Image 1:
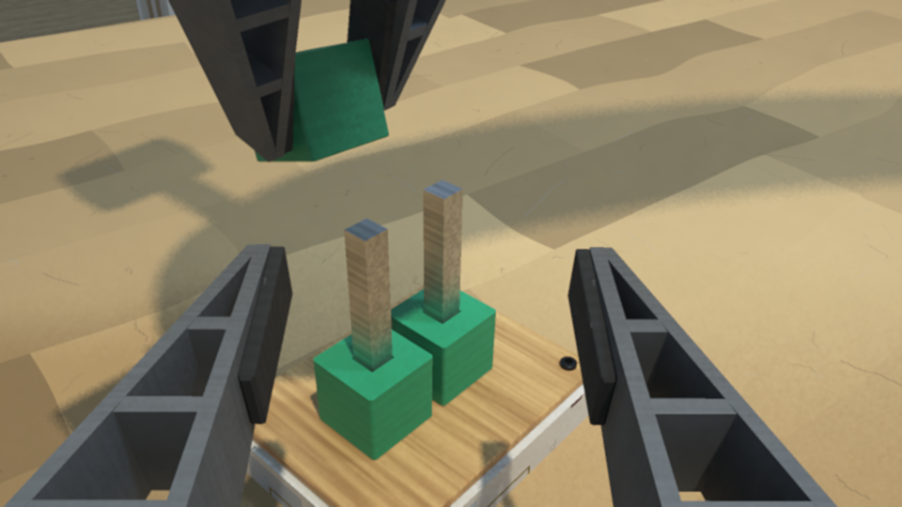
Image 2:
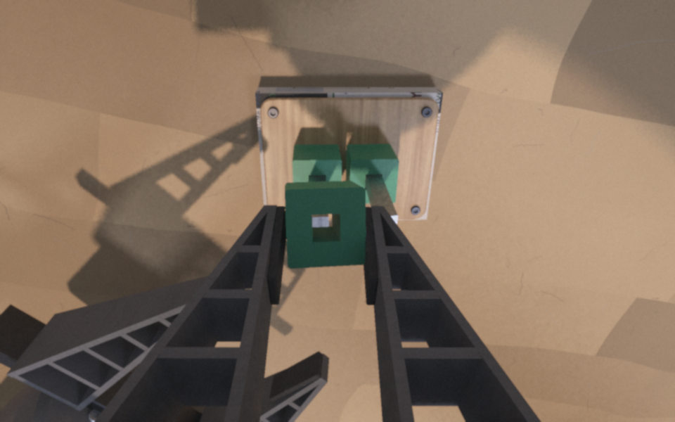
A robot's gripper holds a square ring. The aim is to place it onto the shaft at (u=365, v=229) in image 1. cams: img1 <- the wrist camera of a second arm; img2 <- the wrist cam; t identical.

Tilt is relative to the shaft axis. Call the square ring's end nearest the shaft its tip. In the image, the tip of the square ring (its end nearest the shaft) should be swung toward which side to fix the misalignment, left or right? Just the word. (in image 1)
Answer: left

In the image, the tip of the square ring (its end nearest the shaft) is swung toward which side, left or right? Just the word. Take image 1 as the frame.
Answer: right

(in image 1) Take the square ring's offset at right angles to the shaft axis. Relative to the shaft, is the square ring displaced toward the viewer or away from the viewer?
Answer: Away from the viewer

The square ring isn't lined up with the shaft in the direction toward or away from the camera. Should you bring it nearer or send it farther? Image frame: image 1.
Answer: Nearer

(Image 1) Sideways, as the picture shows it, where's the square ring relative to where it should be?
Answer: Too far left

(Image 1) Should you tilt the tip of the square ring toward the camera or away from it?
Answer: away

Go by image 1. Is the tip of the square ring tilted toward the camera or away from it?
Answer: toward

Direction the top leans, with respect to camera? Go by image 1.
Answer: Away from the camera.
